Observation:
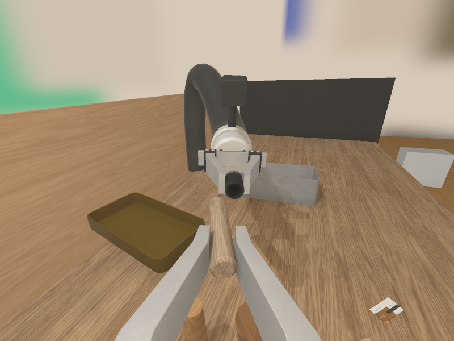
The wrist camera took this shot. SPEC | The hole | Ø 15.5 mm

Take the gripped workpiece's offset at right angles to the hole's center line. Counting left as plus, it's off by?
16.5 mm
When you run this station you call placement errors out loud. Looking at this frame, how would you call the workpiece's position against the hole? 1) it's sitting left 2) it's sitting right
1
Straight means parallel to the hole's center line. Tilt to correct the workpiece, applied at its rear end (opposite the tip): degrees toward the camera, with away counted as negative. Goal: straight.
-3°
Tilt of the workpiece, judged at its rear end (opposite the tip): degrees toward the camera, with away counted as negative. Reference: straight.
3°
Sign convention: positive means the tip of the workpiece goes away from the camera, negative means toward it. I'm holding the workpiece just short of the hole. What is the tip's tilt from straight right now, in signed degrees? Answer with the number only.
3
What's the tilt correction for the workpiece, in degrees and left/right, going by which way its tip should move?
5° right
